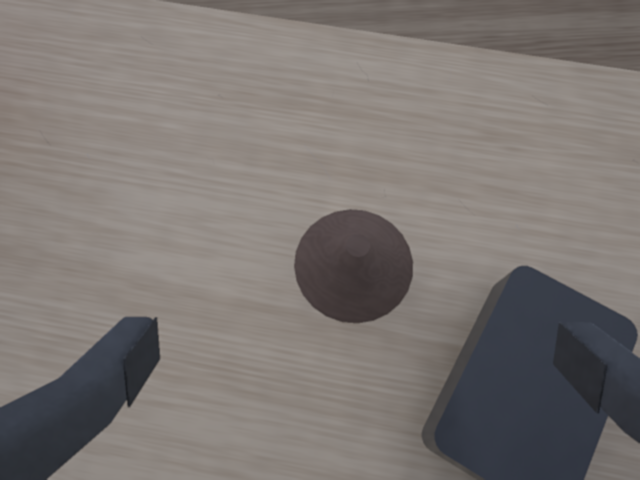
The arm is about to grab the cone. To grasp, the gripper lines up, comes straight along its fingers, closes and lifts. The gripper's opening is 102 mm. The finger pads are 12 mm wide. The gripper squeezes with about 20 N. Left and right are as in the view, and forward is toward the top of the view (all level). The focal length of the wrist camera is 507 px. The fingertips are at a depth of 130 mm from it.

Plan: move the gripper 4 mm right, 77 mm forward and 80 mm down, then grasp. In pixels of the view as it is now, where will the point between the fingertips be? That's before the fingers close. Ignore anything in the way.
[348, 197]

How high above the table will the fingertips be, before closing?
28 mm

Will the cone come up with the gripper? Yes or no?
No

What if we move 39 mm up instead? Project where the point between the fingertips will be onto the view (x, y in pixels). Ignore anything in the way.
[373, 308]

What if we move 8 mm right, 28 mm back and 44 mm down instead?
[374, 449]
